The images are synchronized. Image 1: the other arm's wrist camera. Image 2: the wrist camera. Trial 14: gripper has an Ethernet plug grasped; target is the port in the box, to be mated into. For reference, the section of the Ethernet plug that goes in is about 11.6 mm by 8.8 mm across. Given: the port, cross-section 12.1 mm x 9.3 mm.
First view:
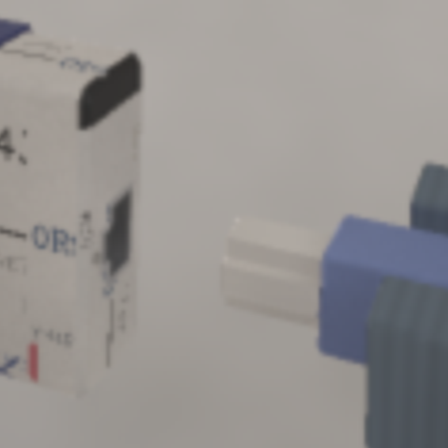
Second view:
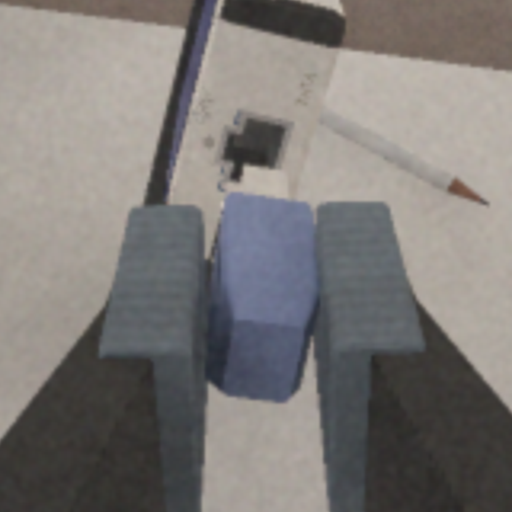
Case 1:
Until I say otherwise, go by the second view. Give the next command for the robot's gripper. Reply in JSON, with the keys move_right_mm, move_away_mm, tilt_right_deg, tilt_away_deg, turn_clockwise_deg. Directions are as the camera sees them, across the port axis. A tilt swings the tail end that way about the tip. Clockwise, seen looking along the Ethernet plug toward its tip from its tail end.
{"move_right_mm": -0.1, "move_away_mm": 0.1, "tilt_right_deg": 0, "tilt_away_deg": 0, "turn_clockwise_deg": 5}
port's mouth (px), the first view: [120, 233]
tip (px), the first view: [233, 259]
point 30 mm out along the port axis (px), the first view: [306, 278]
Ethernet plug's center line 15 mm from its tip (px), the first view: [330, 282]
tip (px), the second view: [259, 201]
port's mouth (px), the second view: [257, 153]
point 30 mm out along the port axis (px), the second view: [259, 236]
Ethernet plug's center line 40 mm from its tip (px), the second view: [262, 345]
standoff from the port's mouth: 19 mm
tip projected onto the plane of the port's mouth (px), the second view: [258, 152]
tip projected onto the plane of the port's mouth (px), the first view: [120, 232]
